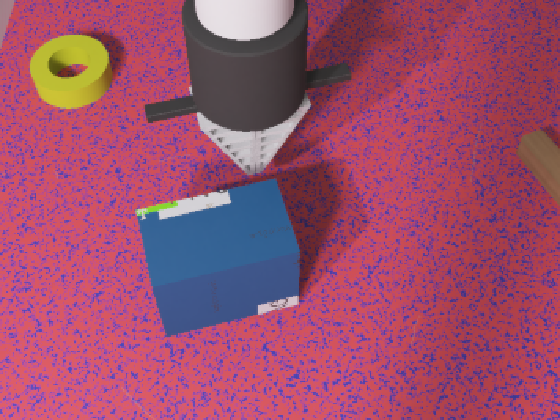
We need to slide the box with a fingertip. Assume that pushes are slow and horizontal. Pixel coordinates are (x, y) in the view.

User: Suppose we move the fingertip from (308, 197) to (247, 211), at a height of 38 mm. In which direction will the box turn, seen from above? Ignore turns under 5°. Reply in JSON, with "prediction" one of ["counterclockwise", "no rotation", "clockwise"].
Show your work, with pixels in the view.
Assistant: In the view, it goes mostly left.
The center of mass is at (220, 259). Projected to the push's height, it's at (219, 254).
The push's line passes above the center of mass.
Pushing left, above the center of mass, turns it counterclockwise.
Answer: {"prediction": "counterclockwise"}
